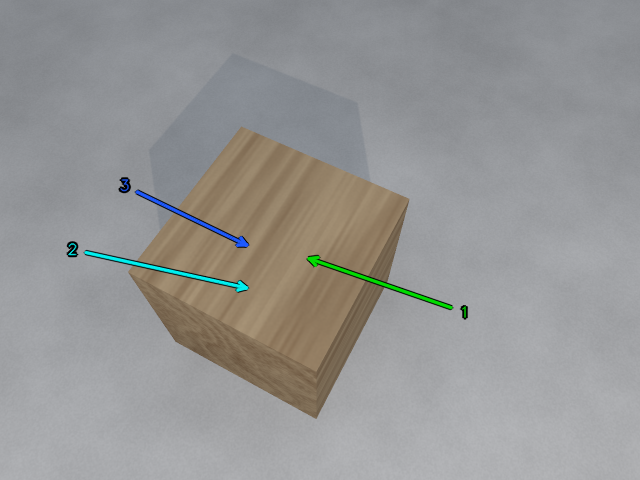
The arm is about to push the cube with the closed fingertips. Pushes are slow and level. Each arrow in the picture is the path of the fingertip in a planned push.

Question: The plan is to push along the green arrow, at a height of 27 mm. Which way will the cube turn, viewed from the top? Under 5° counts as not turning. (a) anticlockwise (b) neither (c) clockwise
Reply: a
